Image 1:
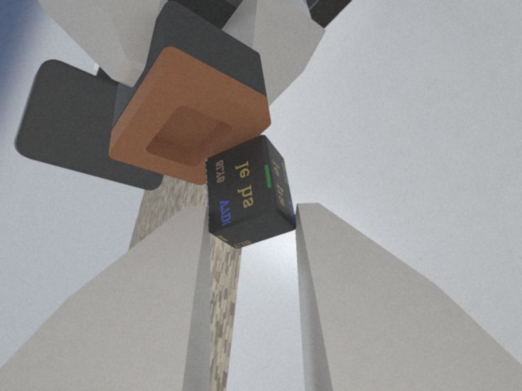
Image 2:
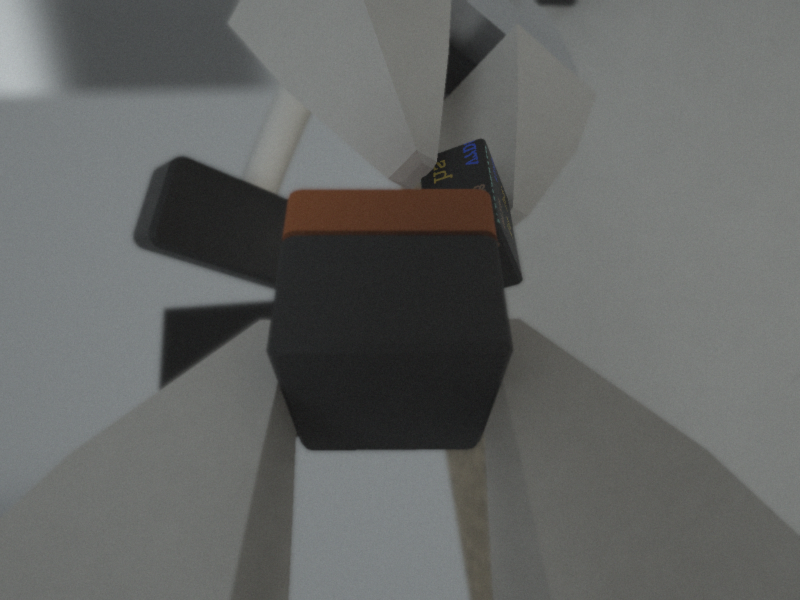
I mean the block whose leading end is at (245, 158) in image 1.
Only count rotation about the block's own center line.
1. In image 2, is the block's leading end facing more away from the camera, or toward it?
Toward
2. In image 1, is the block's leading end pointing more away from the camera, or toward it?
Away
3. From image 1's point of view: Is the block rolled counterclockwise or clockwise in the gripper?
Counterclockwise
